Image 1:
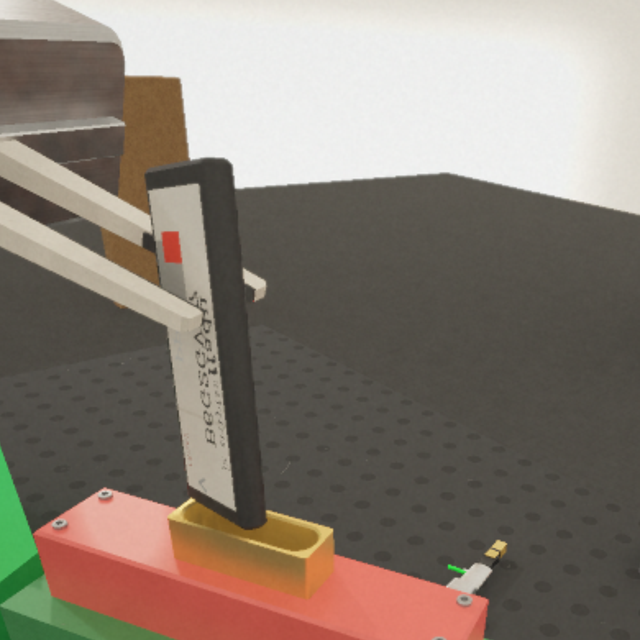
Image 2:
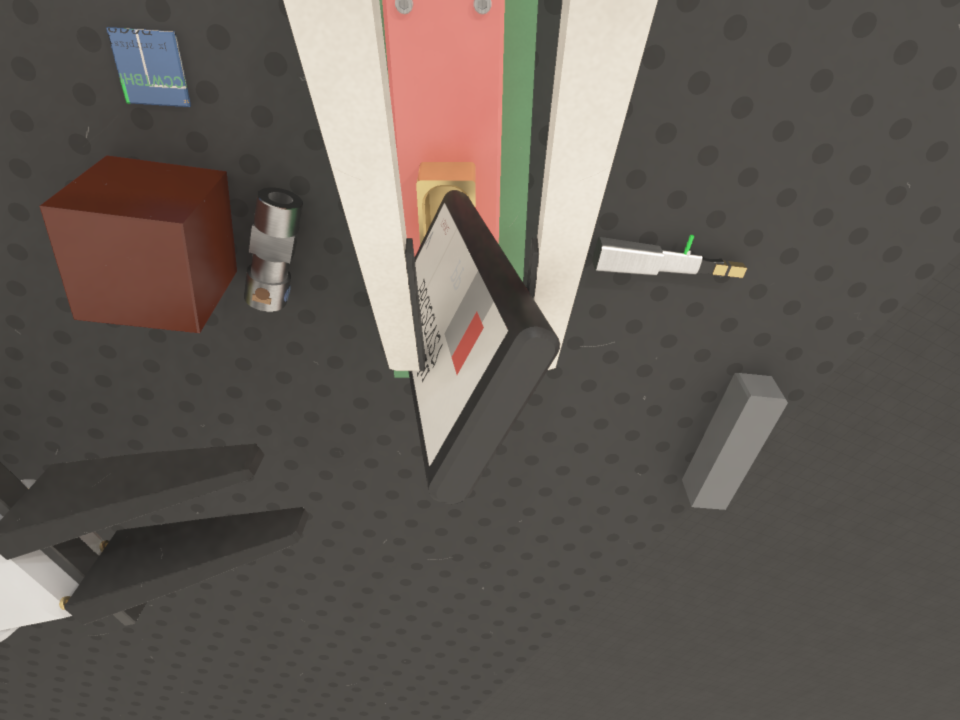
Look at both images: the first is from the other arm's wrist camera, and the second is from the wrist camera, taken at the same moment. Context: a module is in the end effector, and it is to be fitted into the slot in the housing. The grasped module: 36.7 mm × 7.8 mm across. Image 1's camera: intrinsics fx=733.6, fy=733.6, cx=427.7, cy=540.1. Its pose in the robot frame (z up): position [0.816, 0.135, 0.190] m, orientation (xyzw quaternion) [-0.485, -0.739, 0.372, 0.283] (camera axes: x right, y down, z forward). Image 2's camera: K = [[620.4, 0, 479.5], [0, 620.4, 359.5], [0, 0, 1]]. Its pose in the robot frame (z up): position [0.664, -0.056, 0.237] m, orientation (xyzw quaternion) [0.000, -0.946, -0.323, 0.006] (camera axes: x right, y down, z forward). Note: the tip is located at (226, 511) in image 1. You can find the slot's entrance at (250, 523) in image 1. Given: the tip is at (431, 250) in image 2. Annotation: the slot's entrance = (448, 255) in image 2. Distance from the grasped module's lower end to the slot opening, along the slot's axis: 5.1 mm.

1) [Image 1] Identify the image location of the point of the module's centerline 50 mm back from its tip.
(204, 321)
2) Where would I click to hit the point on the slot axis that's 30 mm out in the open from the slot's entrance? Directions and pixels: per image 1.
(241, 425)
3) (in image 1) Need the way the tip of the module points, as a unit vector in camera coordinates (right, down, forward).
[0.01, 0.93, 0.38]
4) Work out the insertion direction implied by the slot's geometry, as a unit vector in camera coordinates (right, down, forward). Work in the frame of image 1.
[-0.06, 0.82, 0.56]
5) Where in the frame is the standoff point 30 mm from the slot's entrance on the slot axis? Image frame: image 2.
(444, 311)
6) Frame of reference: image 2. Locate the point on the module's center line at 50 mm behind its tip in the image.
(459, 330)
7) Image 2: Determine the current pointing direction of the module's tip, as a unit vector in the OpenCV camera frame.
[-0.18, -0.49, 0.85]
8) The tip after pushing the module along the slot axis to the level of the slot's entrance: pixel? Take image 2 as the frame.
(432, 242)
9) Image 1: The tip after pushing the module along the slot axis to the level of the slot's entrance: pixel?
(228, 527)
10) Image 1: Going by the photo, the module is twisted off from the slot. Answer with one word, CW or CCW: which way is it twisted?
CW
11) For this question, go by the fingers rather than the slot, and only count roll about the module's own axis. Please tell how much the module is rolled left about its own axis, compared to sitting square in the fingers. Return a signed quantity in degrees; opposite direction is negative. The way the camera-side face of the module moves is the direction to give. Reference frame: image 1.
27.9
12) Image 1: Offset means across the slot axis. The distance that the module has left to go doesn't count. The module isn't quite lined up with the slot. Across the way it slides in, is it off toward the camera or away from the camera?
toward
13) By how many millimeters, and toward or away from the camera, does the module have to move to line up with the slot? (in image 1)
0.9 mm away from the camera.
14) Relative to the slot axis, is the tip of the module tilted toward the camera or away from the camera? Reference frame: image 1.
toward
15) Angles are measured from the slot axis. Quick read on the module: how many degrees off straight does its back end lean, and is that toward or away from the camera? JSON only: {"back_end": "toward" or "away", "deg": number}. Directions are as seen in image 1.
{"back_end": "away", "deg": 12.6}
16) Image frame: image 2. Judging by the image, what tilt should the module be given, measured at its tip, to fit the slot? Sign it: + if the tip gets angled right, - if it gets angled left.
8.9°
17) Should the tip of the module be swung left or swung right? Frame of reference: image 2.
It should be swung right.
